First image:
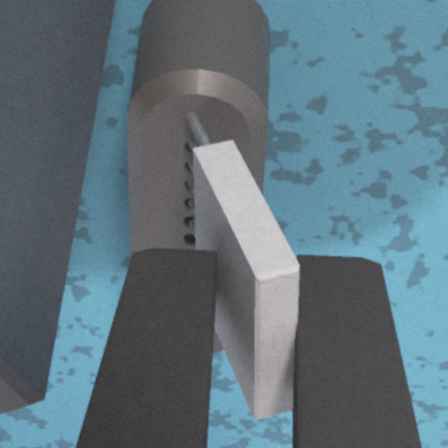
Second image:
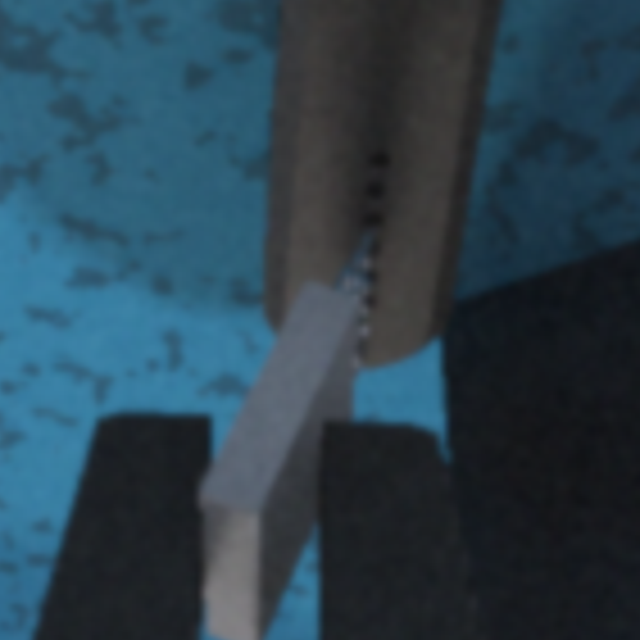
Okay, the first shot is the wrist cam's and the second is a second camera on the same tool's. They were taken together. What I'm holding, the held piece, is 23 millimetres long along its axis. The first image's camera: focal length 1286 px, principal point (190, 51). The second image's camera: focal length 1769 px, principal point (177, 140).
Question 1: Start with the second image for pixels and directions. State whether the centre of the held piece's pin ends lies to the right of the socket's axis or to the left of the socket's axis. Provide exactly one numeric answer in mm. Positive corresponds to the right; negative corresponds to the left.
-0.5
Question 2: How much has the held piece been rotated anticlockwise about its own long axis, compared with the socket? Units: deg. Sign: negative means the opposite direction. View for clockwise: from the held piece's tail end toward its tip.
1
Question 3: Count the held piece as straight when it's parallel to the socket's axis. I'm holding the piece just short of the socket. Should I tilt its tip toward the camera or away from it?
Away from the camera.
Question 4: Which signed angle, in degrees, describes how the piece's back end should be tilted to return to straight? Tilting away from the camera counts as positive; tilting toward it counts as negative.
-5°
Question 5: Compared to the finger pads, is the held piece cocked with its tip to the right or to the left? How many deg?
Right, 21°
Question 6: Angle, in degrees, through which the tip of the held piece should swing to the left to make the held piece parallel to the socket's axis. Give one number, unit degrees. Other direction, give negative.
21
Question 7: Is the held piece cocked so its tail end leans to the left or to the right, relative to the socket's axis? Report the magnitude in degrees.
Left, 21°
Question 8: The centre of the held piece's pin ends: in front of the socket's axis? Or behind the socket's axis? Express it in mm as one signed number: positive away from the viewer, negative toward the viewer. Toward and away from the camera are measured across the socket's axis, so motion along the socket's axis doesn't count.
4.3
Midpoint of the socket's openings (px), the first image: (191, 195)
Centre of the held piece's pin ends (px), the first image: (192, 171)
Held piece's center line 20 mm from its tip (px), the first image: (265, 323)
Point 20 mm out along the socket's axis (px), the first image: (176, 371)
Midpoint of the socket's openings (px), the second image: (371, 235)
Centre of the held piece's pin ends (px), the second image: (364, 293)
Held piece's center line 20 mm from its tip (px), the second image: (248, 539)
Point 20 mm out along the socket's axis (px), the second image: (377, 482)
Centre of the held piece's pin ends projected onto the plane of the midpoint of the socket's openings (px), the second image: (364, 282)
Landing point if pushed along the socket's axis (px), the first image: (193, 163)
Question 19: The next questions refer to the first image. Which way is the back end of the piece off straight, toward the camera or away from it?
Toward the camera, by 8°.
